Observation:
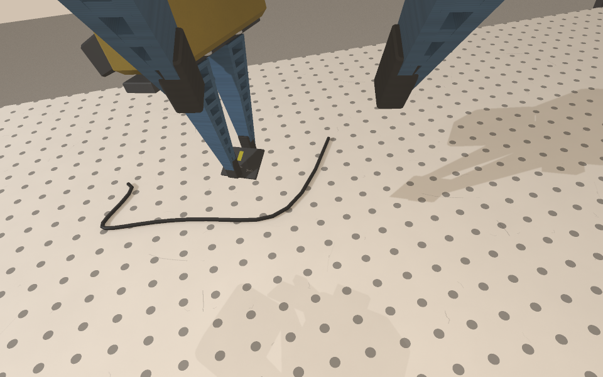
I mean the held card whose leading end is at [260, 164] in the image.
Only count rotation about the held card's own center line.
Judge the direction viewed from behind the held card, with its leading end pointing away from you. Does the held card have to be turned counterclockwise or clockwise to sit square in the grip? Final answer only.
counterclockwise
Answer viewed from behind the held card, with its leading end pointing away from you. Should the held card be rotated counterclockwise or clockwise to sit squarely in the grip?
counterclockwise
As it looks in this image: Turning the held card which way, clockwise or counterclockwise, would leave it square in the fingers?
clockwise
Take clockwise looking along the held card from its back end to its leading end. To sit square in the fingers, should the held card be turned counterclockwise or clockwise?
counterclockwise
